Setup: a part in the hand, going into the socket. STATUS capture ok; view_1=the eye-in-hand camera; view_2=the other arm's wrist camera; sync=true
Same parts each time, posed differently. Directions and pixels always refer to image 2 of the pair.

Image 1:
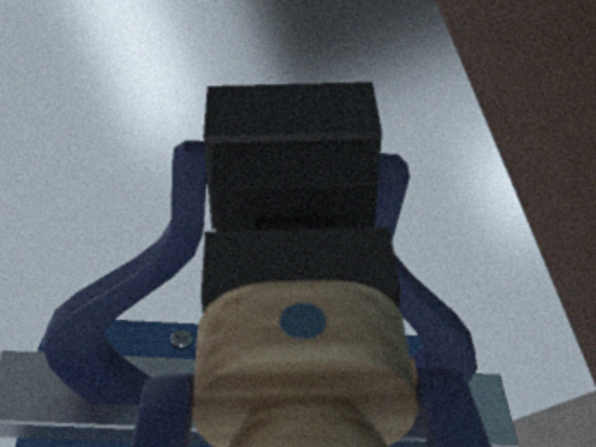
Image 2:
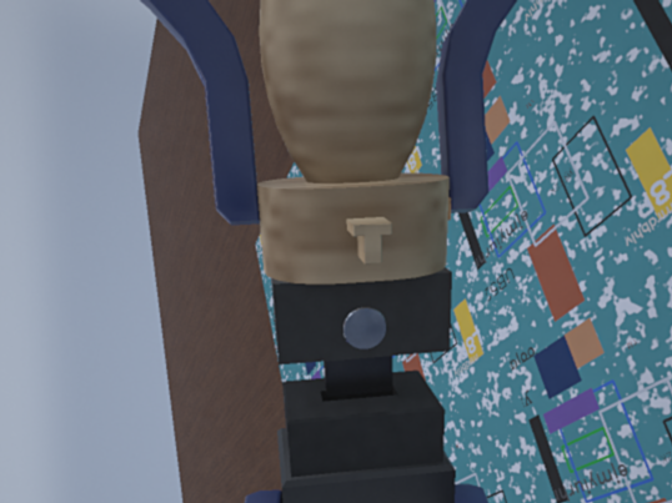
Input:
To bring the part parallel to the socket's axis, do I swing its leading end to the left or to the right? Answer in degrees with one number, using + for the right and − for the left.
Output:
0

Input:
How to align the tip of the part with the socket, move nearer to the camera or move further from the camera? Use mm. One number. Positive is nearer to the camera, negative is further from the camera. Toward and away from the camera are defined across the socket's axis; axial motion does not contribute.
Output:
0.0

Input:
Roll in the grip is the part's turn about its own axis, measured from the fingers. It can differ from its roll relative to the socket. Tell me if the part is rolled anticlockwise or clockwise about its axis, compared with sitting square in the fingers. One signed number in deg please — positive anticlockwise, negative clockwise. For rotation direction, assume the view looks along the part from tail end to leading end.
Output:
0

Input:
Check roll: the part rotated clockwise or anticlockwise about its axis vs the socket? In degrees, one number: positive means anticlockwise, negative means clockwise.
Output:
0

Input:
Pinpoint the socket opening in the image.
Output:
(358, 393)

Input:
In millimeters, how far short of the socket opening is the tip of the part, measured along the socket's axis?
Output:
0.5 mm

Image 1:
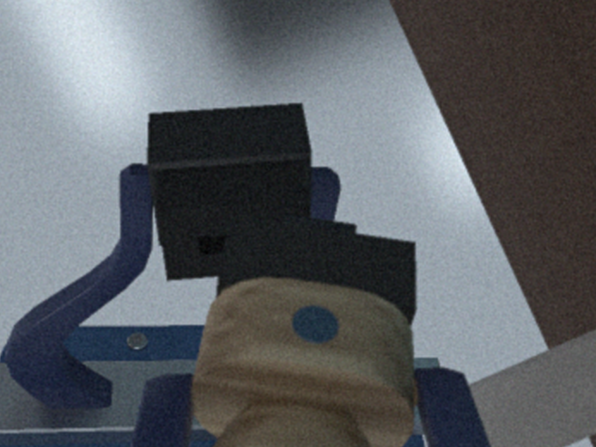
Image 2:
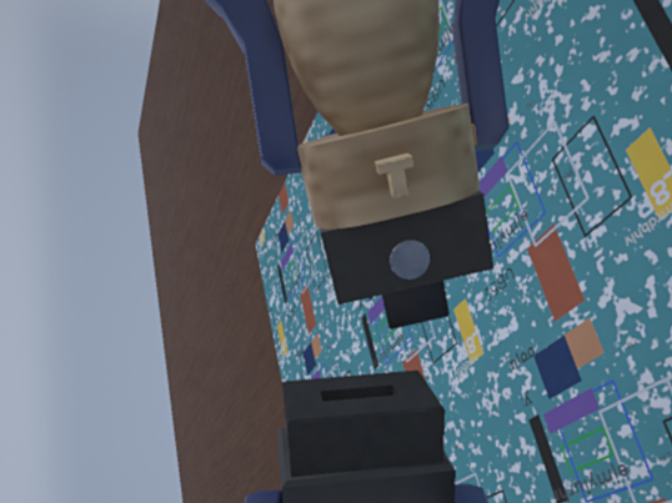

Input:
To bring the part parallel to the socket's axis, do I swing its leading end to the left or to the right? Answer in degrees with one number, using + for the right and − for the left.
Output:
-11

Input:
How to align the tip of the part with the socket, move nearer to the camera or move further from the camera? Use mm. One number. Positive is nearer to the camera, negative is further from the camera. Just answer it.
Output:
12.4

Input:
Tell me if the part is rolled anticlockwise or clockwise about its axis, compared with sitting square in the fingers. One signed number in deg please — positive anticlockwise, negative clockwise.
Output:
-7

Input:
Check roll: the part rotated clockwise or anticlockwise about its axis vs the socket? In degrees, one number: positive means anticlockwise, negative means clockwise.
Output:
-7

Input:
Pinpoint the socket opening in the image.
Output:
(358, 393)

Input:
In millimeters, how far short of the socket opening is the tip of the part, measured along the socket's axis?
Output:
7.7 mm
